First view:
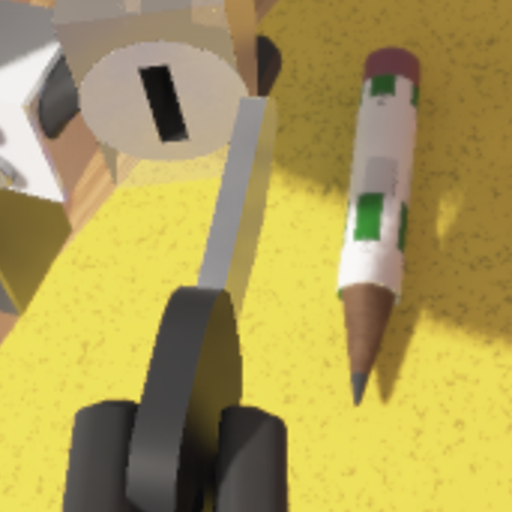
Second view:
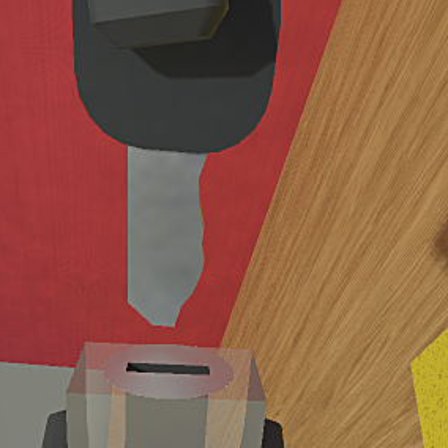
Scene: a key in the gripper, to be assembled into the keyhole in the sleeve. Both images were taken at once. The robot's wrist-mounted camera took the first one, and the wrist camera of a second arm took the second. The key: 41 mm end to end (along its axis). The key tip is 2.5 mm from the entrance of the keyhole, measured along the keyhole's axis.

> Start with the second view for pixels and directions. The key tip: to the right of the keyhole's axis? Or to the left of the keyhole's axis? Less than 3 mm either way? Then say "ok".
ok

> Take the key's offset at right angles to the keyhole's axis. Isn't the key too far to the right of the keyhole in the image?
No

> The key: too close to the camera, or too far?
Too far

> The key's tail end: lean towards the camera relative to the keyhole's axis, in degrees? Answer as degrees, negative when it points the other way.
+11.3

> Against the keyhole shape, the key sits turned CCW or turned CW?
CW

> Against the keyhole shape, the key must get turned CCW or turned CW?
CCW
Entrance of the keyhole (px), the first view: [164, 105]
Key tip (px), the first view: [264, 108]
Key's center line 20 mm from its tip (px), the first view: [220, 305]
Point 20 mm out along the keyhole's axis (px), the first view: [159, 293]
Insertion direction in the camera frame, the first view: [-0.03, -0.83, 0.56]
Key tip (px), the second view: [163, 321]
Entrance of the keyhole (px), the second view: [168, 369]
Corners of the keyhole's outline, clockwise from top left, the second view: [127, 362], [209, 366], [210, 375], [125, 372]
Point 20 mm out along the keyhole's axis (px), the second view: [176, 190]
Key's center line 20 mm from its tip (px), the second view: [170, 162]
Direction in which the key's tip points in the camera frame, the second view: [-0.07, 0.81, 0.58]
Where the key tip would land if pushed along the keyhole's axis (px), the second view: [163, 339]
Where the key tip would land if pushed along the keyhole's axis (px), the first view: [263, 86]
